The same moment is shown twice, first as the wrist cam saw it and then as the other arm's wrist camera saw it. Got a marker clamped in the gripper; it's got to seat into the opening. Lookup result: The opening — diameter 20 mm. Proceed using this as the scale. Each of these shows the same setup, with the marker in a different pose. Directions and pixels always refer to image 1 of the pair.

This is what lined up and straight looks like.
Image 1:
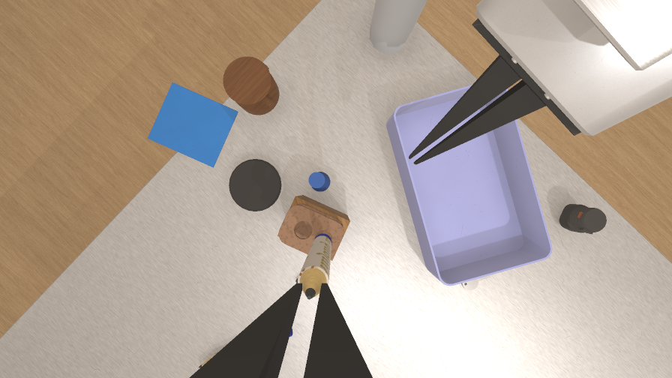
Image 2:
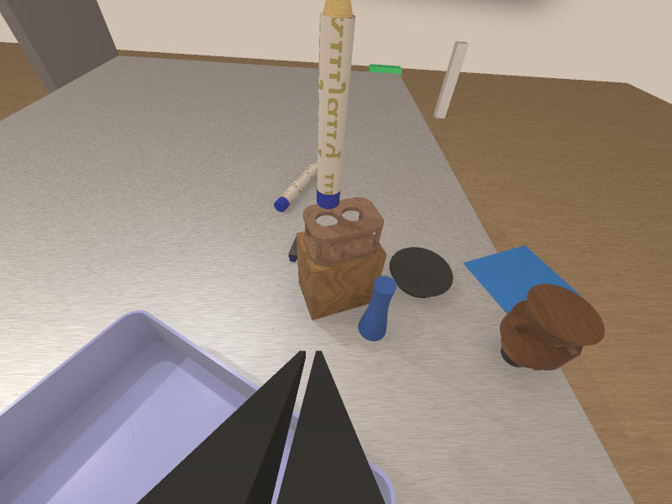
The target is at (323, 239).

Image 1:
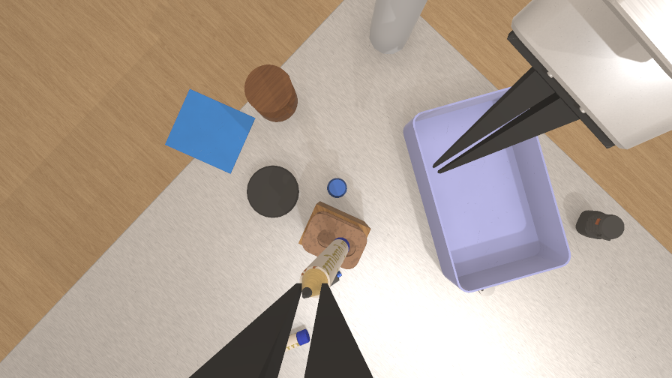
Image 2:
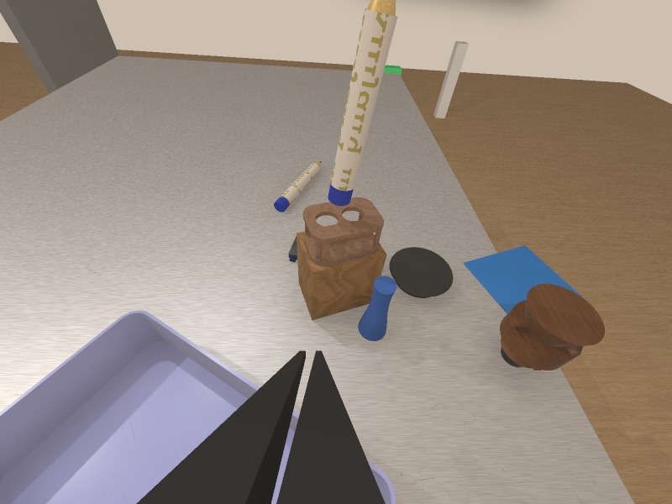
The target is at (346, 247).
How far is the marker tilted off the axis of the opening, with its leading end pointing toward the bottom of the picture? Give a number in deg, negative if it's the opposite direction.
+2

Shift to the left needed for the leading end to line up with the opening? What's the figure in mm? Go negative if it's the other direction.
-6.9
